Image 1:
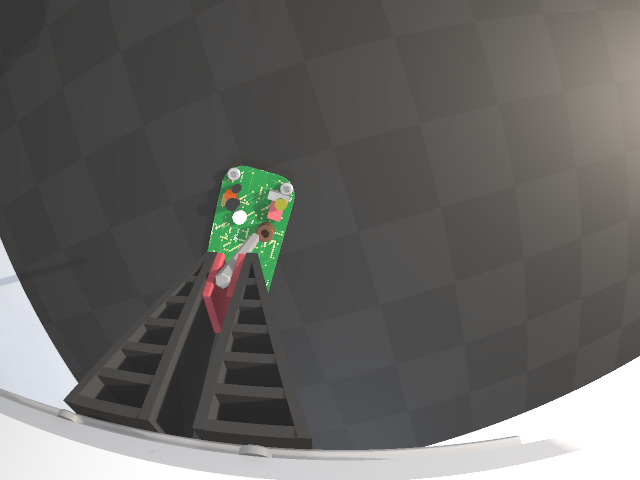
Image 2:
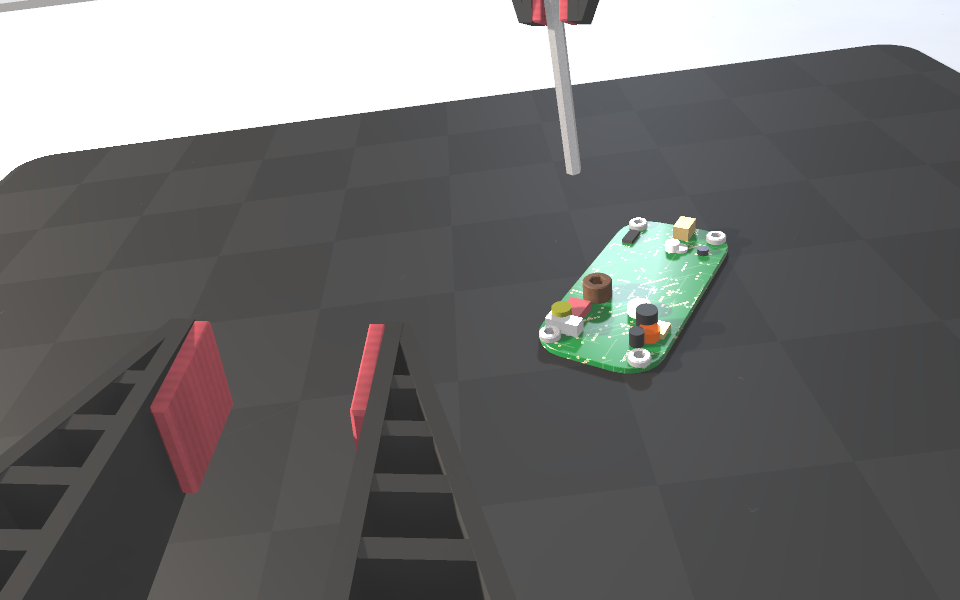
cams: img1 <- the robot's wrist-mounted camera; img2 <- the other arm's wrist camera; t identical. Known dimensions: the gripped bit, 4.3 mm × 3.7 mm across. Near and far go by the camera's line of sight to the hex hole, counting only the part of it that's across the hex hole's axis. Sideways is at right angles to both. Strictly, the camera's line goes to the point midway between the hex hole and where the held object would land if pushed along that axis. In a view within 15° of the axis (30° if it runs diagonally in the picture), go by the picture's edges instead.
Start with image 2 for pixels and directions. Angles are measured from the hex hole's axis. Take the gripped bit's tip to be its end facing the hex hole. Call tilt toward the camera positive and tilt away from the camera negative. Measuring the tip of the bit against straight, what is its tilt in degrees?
-6°
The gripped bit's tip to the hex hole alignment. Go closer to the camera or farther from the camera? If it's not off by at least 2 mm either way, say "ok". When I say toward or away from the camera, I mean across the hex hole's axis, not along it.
farther
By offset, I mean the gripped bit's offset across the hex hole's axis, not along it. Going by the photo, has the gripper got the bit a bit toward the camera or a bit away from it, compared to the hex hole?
A bit toward the camera, 11.5 mm.
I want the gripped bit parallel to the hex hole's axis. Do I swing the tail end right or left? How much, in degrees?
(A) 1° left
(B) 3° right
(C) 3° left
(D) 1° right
B
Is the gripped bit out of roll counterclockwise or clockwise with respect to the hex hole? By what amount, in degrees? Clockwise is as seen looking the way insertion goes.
Hard to tell from this view: probably between 5° clockwise and 25° counterclockwise. I'd look again from closer, or from another side.
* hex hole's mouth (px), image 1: [264, 233]
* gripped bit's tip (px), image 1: [254, 238]
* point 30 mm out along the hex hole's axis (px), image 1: [254, 253]
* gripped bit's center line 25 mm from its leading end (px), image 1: [243, 252]
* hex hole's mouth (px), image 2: [597, 279]
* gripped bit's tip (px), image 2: [573, 171]
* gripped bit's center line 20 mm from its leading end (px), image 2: [565, 106]
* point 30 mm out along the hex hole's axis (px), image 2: [594, 197]
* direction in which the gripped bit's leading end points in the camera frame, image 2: [0.19, 0.74, 0.65]
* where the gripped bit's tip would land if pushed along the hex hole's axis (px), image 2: [580, 301]
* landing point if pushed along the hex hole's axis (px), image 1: [270, 211]
